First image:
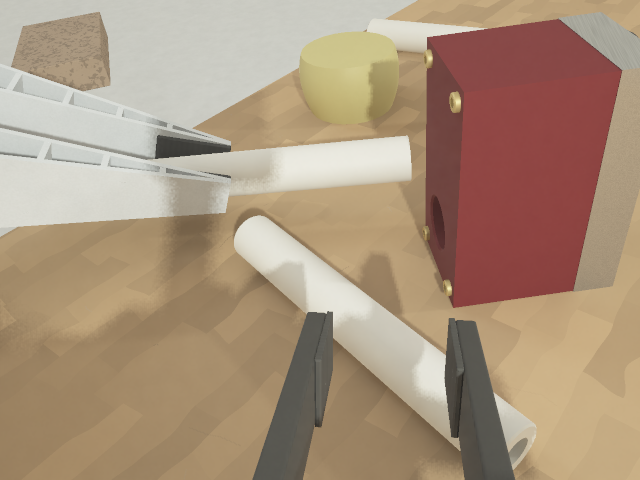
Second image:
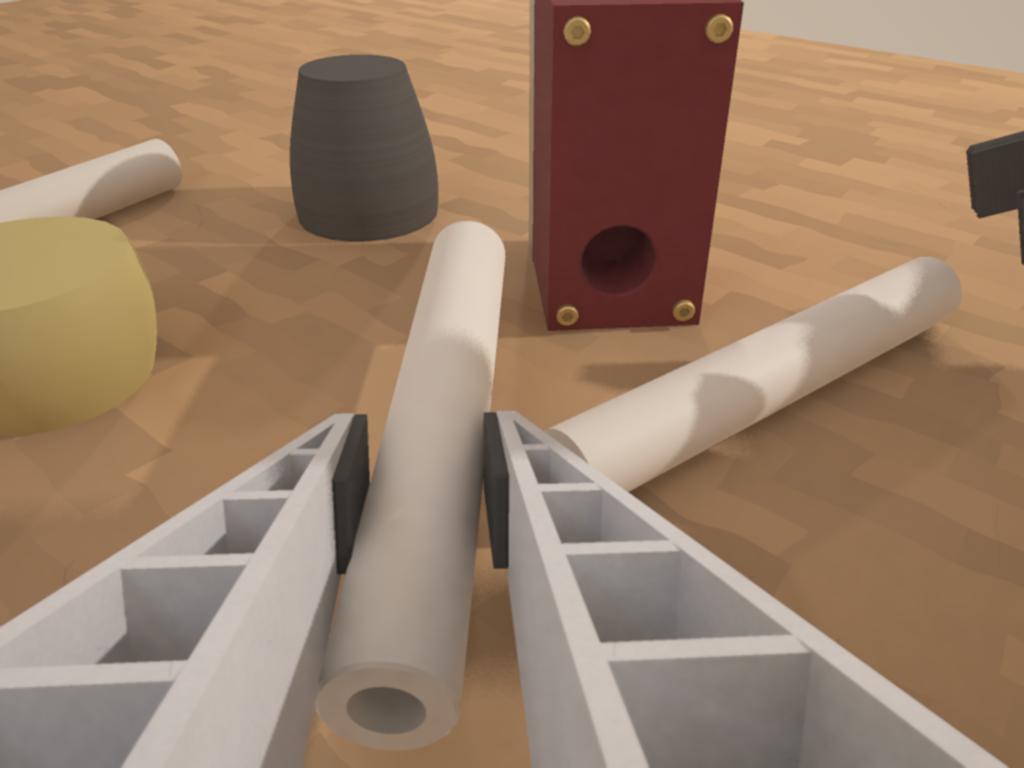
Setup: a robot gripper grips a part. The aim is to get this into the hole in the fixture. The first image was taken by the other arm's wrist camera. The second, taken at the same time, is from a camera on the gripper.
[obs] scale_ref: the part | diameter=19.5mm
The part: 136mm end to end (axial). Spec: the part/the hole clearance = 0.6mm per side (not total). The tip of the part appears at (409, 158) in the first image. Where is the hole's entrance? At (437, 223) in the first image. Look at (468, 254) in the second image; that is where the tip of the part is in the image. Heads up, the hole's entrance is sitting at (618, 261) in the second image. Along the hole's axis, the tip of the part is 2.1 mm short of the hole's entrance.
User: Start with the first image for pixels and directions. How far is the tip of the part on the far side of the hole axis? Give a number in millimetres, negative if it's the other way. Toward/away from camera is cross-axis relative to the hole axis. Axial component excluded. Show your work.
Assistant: The first image: leading end at (409, 158), hole at (437, 223)
The second image: leading end at (468, 254), hole at (618, 261)
Let g be the gap along the axis, d the offset away from the first image's camera, and s the offset downward in the first image
s ≈ -27.7 mm
In the first image it looks 8.1 mm out along the axis: 0.98 g + 0.21 d + 0.01 s = 8.1
In the second image it looks -36.2 mm across the axis (right is positive): -0.98 d + 0.21 s = -36.2
Solving: g = 1.9 mm, d = 31.0 mm
So: 31.0

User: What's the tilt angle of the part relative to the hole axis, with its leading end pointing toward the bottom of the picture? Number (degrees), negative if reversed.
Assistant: 3

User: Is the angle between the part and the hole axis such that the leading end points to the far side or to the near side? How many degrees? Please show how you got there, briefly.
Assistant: If it were straight, the part would be seen about 80° from end-on
It's seen about 85° from end-on
Its rear end leans 85 - 80 = 5° to the far side, so its leading end points to the near side
So: Near side, 5°
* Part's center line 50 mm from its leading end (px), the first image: (294, 168)
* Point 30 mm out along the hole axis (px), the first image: (360, 234)
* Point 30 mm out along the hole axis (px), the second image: (640, 316)
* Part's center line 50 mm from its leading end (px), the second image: (450, 356)
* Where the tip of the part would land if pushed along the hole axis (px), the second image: (468, 251)
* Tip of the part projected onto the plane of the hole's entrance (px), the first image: (413, 157)
